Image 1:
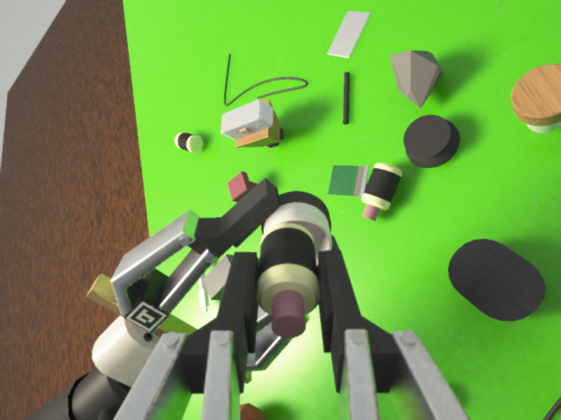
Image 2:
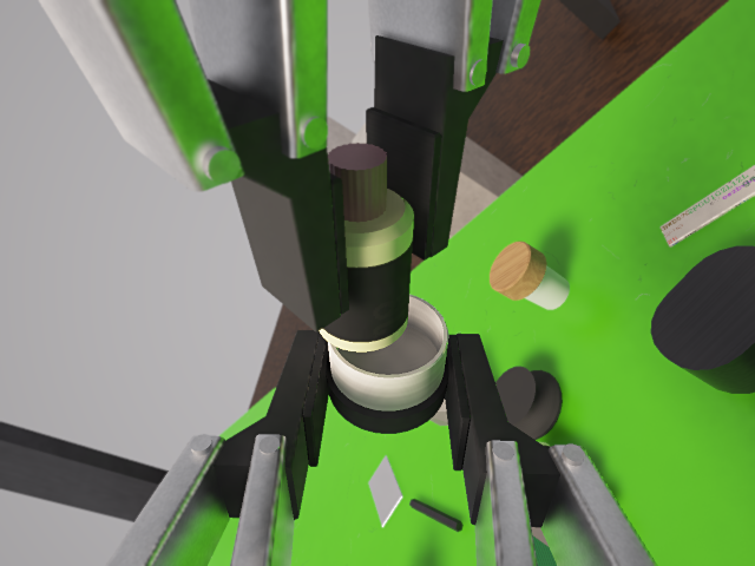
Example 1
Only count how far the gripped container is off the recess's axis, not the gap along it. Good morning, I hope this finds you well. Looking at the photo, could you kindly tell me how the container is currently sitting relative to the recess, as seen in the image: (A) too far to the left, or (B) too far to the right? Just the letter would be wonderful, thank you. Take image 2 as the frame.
A
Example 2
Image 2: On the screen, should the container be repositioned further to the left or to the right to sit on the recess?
It should be repositioned further to the right.
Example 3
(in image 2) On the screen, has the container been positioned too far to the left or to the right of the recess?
It has been positioned too far to the left.
